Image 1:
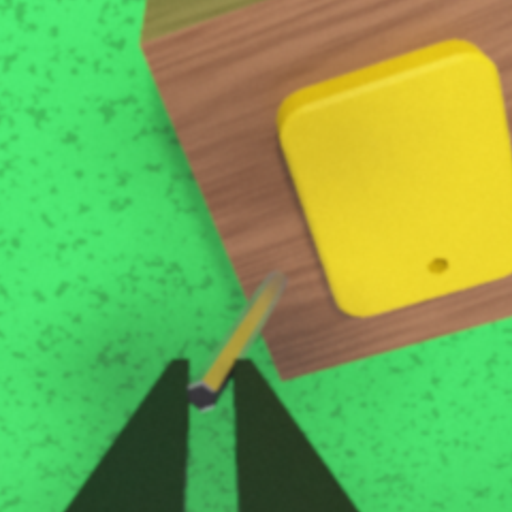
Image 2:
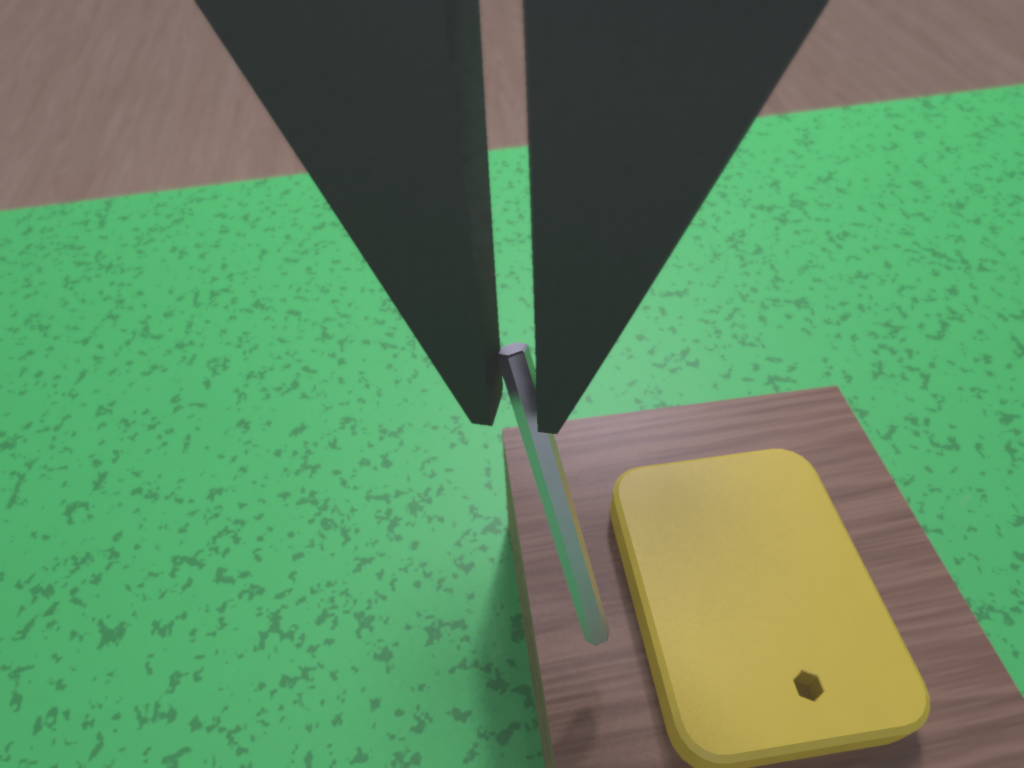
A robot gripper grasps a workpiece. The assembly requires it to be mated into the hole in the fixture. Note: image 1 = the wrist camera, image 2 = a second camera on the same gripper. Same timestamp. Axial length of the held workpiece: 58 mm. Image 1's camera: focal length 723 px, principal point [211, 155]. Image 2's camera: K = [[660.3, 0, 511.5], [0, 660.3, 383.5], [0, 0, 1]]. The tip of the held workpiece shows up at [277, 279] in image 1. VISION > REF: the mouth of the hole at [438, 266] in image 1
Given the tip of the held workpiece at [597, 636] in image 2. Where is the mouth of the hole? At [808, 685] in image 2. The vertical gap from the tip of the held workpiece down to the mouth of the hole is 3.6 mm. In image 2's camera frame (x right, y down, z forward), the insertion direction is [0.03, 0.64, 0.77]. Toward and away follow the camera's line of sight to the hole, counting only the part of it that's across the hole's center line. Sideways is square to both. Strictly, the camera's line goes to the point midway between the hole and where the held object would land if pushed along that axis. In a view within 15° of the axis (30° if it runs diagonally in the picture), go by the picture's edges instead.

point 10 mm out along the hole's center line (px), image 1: [453, 295]
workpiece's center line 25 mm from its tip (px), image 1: [252, 319]
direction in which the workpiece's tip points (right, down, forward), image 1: [0.28, -0.13, 0.95]
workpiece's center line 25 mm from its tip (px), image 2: [565, 527]
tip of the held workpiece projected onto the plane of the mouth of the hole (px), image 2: [596, 643]
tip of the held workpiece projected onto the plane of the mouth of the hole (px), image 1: [275, 269]

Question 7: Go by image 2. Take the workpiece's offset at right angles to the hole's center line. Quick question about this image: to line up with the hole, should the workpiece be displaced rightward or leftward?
It should be displaced rightward.

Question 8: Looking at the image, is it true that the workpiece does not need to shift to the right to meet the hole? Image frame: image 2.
No

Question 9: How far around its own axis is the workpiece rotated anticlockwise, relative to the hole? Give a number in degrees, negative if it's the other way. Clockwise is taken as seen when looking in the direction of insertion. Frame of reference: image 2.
-20

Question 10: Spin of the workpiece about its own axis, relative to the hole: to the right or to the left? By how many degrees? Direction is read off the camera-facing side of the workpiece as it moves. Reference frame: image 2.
20° left

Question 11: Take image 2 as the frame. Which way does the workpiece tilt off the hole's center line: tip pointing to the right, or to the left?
right

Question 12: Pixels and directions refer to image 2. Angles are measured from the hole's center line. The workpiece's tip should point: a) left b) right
a

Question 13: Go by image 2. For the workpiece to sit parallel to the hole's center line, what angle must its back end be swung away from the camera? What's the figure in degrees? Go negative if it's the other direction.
-10

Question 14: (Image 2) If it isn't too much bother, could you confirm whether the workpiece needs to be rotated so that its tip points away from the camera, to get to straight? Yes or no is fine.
Yes
